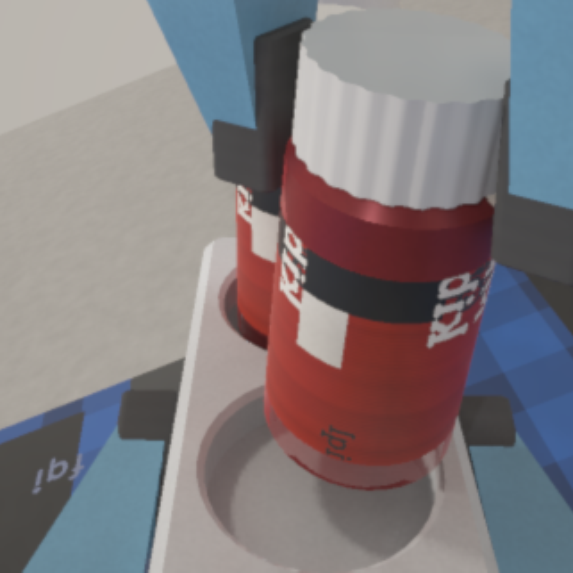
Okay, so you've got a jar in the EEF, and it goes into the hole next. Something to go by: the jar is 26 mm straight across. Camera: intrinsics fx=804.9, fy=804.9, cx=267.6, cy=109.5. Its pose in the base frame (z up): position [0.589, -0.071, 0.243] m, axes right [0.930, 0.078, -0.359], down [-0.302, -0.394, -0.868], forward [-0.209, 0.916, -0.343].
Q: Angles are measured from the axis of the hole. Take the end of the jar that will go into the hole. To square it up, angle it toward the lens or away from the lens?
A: Toward the lens
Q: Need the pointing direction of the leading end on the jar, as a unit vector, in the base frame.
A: [-0.42, 0.08, -0.90]
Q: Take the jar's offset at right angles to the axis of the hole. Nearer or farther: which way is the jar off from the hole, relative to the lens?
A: Farther
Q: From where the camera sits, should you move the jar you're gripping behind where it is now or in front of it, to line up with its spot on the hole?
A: In front
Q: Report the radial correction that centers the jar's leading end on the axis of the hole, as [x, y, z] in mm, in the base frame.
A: [-4.5, -6.5, 1.8]
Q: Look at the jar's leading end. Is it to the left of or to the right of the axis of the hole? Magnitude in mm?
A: right, 4.6 mm
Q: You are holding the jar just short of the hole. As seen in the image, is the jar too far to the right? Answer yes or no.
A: Yes
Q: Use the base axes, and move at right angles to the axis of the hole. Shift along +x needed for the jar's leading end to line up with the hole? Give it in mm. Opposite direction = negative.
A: -4.5
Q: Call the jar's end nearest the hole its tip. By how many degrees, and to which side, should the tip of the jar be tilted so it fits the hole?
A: 4° to the right
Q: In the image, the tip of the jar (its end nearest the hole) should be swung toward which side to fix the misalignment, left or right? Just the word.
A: right
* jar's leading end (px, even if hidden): [355, 417]
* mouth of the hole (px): [319, 461]
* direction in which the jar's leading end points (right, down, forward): [-0.06, 0.88, 0.47]
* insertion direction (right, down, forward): [0.00, 0.92, 0.39]
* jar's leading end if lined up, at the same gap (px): [320, 451]
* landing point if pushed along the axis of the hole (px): [355, 427]
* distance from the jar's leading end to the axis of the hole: 8.1 mm
